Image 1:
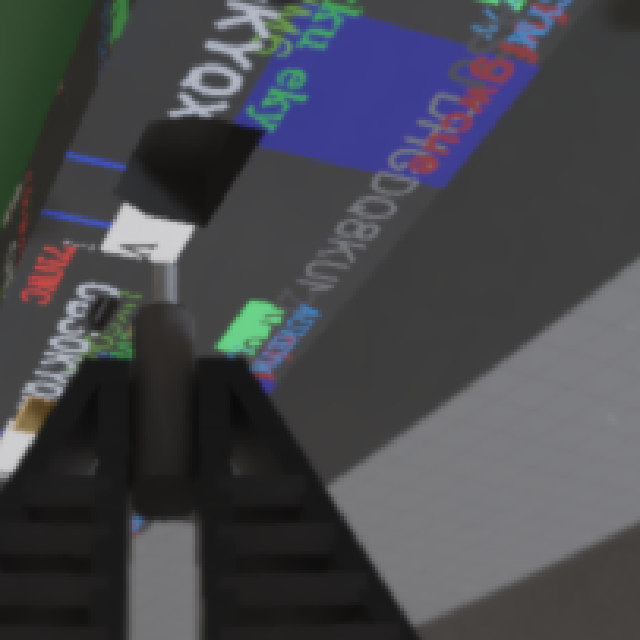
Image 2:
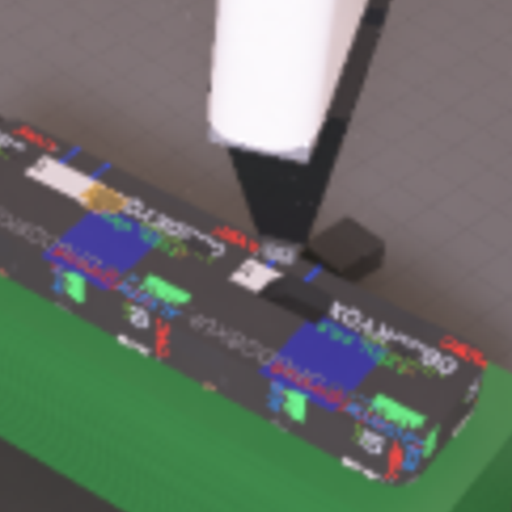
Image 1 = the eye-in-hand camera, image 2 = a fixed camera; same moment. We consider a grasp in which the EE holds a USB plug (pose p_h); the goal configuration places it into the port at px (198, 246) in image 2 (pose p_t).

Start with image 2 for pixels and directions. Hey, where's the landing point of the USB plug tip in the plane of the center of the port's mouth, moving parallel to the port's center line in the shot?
(275, 285)
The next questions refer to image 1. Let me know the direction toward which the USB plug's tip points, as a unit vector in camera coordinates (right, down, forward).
[0.00, -0.78, 0.63]
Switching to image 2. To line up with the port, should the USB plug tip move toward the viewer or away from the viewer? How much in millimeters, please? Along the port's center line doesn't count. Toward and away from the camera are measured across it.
away, 12.7 mm
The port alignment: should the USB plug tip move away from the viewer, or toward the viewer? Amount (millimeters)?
away, 12.7 mm
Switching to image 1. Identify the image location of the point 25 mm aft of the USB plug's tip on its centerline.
(163, 480)
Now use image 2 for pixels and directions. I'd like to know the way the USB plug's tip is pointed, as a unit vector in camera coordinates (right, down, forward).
[0.02, 0.73, 0.68]
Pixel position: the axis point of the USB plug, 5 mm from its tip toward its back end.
(280, 245)
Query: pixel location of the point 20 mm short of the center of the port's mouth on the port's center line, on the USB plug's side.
(202, 193)
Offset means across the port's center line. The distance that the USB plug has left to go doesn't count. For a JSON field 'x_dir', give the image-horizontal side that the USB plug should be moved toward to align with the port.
left
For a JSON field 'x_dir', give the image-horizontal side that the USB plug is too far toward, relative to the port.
right
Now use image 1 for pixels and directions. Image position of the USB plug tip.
(163, 280)
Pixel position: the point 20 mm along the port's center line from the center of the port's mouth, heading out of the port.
(97, 447)
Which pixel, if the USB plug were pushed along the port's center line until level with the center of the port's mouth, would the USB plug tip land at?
(163, 206)
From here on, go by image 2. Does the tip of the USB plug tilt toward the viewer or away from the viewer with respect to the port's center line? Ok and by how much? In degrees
0 degrees
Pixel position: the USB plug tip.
(278, 258)
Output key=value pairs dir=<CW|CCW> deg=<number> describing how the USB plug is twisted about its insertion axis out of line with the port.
dir=CCW deg=19
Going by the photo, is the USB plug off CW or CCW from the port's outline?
It's off 19° CCW.
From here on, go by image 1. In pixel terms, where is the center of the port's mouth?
(101, 313)
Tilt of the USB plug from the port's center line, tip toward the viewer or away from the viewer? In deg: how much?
0 degrees
